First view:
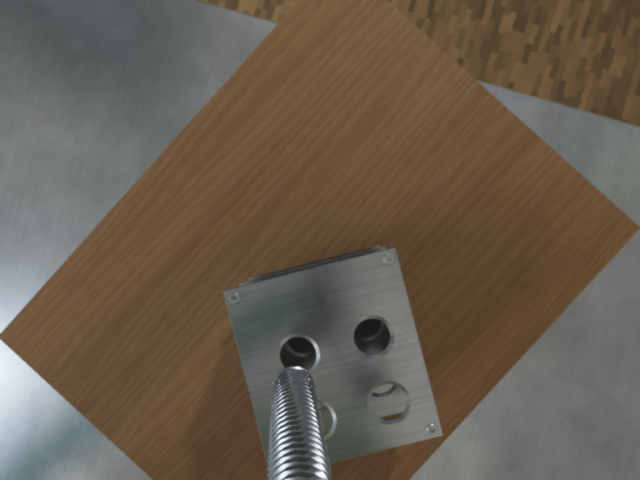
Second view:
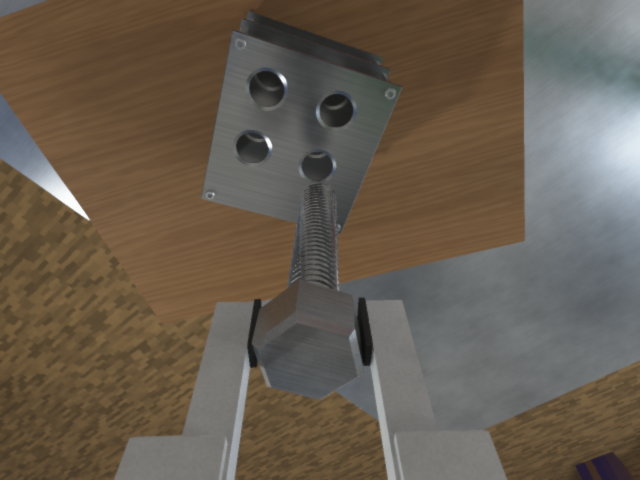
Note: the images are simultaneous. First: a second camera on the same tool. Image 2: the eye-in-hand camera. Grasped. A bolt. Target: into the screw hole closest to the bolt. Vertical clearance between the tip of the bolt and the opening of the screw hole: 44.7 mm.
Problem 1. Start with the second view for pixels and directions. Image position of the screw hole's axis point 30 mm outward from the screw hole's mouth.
(318,189)

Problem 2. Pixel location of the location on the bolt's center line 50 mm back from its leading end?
(316,240)

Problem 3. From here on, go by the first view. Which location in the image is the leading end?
(294,386)

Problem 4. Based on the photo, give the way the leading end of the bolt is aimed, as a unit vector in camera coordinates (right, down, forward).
[-0.08, -0.07, 0.99]

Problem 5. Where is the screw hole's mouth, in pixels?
(298,355)

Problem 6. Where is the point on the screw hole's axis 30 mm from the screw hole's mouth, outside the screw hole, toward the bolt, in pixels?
(293,372)

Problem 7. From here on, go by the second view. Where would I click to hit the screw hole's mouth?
(317,167)

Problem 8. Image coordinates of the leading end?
(318,198)

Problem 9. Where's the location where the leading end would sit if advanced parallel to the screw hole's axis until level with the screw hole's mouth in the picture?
(317,163)

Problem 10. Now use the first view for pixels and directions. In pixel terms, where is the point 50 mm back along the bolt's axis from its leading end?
(297,446)

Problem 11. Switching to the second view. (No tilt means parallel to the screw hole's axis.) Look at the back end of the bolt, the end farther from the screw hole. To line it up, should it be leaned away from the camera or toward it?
Away

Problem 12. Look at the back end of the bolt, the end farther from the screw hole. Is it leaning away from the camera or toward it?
Toward it

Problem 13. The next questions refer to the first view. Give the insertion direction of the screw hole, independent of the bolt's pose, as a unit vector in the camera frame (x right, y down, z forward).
[0.02, 0.00, 1.00]

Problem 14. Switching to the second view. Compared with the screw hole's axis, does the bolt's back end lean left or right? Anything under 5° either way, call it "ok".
ok

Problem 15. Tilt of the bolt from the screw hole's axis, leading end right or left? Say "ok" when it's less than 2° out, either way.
Right

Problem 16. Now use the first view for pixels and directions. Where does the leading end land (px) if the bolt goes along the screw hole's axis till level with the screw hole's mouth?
(300,358)

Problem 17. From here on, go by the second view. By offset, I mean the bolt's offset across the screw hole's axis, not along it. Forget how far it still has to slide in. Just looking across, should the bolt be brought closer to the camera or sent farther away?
farther away

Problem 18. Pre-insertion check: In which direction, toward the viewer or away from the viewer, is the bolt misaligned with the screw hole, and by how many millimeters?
Toward the viewer, 2.2 mm

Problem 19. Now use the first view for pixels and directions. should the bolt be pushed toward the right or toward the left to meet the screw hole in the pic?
toward the left

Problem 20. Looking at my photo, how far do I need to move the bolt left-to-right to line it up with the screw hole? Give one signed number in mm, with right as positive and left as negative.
-1.6 mm

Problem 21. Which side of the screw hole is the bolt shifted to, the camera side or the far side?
The far side, 1.5 mm.

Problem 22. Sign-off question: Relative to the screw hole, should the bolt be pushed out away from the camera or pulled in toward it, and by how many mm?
In toward the camera, 1.5 mm
